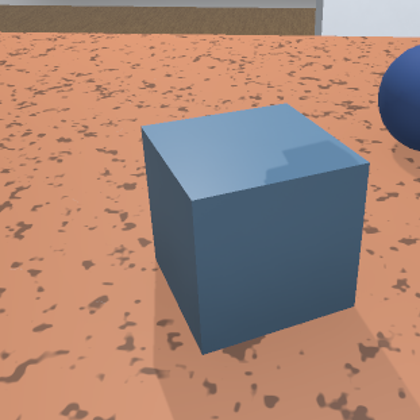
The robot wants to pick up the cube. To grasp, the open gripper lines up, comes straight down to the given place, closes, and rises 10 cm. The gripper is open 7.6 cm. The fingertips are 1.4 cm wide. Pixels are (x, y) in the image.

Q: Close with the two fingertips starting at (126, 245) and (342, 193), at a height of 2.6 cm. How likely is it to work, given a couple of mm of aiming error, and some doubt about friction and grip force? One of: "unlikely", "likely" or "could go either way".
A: likely
